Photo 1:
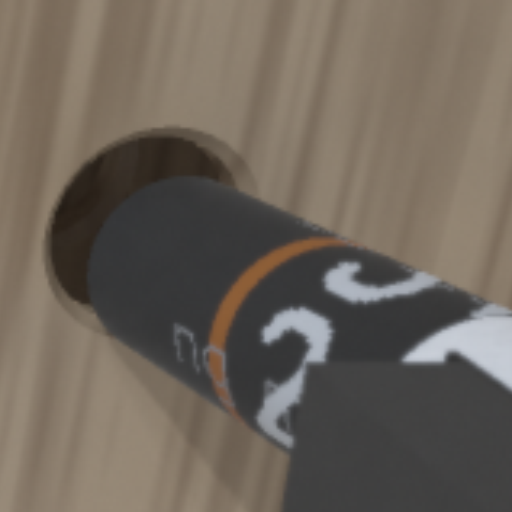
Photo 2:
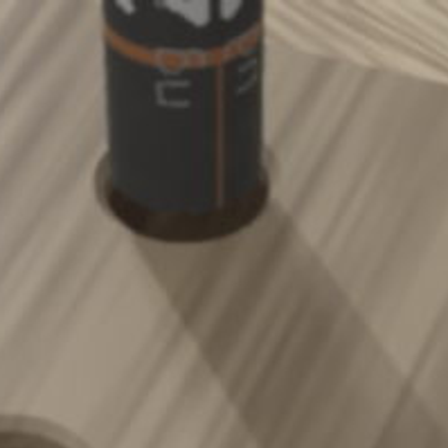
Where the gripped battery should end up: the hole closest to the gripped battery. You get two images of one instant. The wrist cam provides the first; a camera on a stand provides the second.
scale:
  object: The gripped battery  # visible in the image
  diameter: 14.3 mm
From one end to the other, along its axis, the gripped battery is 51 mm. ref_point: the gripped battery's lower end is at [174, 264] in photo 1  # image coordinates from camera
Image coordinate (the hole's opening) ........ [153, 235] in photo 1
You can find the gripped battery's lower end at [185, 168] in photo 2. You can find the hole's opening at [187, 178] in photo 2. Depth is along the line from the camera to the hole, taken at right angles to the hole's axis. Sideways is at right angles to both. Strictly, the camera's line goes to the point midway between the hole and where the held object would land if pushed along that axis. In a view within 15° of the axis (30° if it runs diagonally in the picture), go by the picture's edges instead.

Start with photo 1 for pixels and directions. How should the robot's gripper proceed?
Swing the gripped battery's tail end 4° down in the image and 2° farther from the camera, pivoting on its tip. Shift the gripped battery 1 mm up in the image and 1 mm closer to the camera. Then push it straight in.
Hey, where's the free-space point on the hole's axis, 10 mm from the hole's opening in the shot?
[230, 286]
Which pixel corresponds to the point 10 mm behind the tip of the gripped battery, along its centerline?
[255, 310]
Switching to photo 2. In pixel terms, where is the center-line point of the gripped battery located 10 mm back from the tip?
[184, 77]
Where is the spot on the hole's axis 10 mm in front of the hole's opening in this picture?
[183, 94]
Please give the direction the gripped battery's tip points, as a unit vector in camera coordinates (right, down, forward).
[0.01, 0.68, 0.73]
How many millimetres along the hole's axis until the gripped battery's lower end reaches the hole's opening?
3 mm
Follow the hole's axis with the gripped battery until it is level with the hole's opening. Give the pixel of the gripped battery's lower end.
[186, 189]
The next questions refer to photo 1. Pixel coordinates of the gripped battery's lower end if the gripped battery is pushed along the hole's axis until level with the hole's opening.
[155, 252]
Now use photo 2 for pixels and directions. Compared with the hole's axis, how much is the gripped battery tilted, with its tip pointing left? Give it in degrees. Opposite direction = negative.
1
